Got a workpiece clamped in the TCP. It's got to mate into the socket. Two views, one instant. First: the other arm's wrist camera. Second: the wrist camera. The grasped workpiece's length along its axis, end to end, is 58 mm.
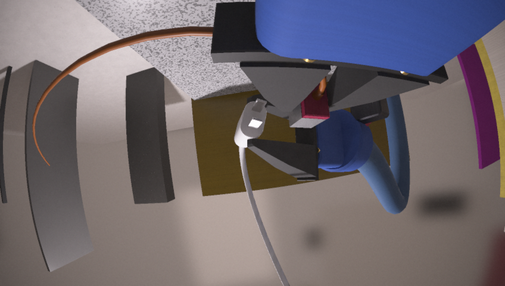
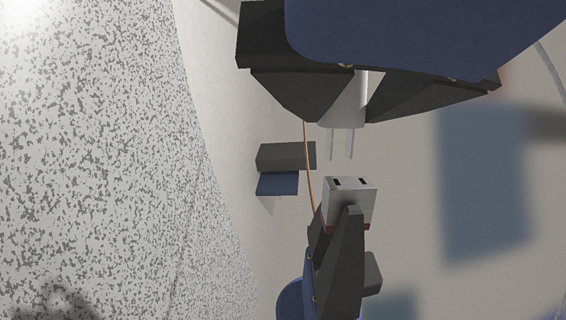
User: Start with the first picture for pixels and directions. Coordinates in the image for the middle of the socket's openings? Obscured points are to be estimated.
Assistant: (299, 110)
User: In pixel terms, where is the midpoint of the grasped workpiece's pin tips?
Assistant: (259, 109)
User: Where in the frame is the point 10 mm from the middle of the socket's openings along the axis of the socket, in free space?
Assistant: (293, 115)
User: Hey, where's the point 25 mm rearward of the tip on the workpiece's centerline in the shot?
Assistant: (252, 121)
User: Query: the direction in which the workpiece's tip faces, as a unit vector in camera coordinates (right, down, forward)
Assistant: [0.19, -0.19, -0.96]
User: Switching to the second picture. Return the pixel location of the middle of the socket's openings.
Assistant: (349, 181)
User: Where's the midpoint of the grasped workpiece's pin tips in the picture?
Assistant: (338, 158)
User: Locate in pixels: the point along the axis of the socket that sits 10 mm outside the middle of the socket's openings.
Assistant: (352, 161)
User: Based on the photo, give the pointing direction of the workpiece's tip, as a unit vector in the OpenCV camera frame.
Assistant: [-0.01, 0.95, 0.32]
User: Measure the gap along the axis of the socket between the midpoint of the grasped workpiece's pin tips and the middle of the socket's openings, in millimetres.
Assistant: 3.0
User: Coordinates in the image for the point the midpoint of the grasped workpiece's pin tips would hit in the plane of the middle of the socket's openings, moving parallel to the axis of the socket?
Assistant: (337, 163)
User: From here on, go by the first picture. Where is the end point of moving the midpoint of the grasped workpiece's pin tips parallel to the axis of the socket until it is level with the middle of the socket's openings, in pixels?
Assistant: (261, 108)
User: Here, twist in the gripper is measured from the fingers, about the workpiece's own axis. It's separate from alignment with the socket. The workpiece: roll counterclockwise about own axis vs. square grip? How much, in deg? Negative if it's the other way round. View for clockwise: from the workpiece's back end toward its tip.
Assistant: 13
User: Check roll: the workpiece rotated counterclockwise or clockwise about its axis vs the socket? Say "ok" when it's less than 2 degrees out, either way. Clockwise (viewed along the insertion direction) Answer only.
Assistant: counterclockwise
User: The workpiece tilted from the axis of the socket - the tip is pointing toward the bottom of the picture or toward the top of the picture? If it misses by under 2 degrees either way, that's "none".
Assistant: none
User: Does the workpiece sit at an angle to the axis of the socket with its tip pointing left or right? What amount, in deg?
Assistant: 1 degree right
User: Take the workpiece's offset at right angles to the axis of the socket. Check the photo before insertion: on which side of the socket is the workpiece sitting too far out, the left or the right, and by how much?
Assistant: The left, 24.4 mm
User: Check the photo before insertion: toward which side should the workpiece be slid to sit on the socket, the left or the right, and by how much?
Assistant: The right, 24.4 mm
